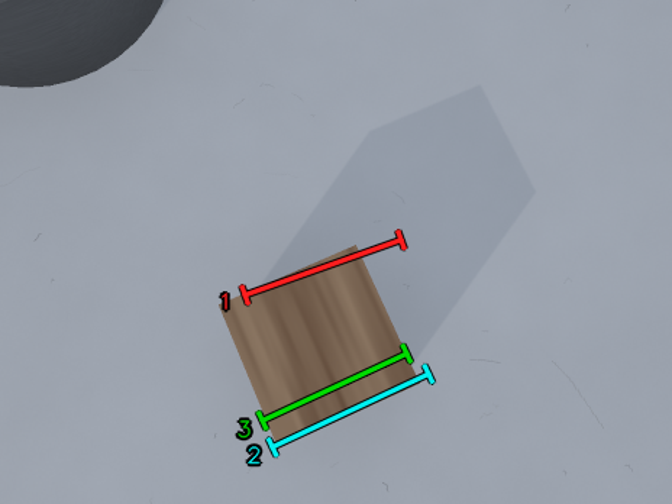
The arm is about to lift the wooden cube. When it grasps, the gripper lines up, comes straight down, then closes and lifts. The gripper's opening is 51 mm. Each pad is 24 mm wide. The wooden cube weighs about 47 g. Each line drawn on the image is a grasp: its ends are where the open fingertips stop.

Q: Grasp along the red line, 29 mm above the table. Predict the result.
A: A finger hits the wooden cube on the way in.
